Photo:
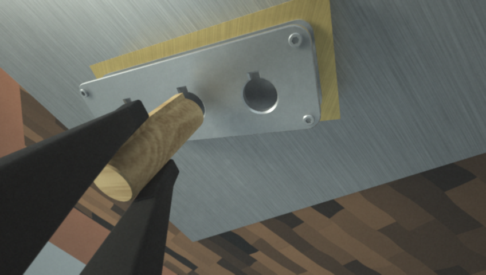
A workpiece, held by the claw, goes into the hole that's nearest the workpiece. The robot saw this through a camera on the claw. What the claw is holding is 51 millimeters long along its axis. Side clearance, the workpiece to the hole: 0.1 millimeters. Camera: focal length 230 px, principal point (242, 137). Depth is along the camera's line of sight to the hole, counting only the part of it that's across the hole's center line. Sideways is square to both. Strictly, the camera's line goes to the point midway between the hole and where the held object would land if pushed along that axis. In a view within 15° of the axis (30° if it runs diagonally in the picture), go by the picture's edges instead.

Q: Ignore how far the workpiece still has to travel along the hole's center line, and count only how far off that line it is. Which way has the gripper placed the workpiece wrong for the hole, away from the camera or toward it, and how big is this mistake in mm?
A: Toward the camera, 5 mm.
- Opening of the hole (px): (189, 107)
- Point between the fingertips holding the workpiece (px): (153, 140)
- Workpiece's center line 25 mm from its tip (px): (159, 140)
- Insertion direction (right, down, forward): [0.30, -0.52, 0.80]
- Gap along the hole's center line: 9 mm
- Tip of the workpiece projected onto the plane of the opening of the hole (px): (197, 105)
